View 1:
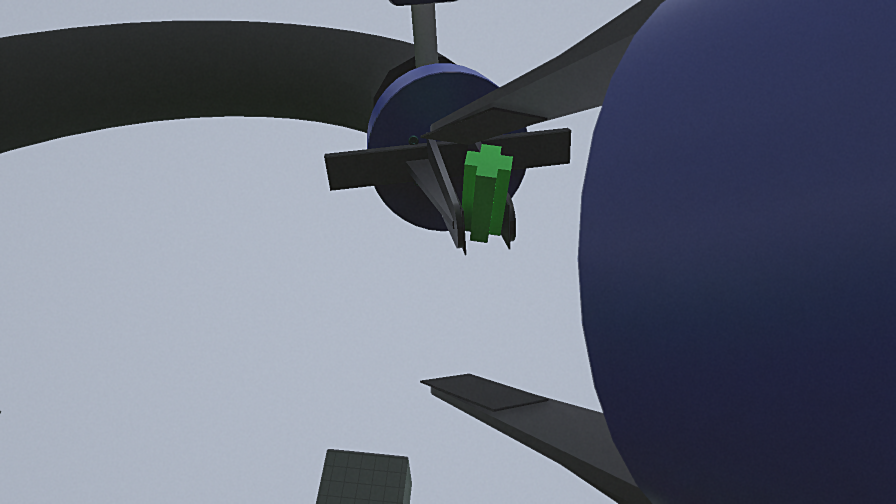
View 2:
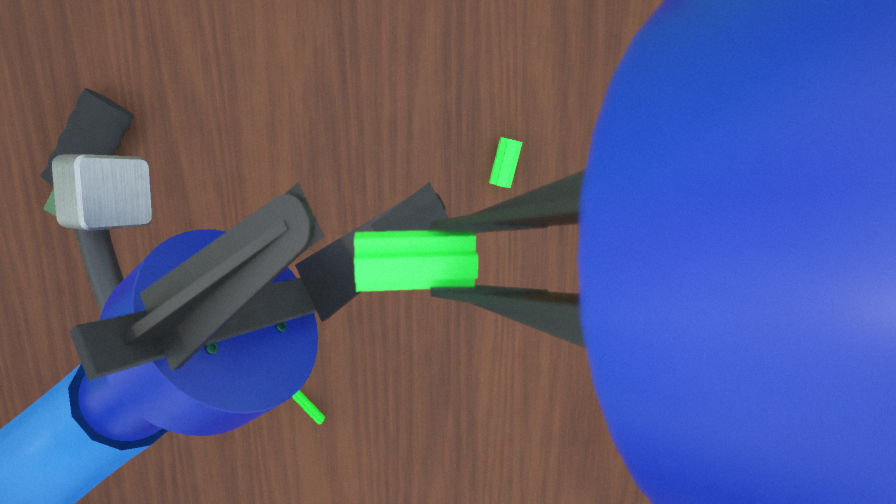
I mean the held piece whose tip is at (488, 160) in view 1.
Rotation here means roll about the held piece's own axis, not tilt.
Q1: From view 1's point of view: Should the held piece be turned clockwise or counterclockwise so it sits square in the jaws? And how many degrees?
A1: 18° counterclockwise

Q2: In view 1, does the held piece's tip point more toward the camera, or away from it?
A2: toward
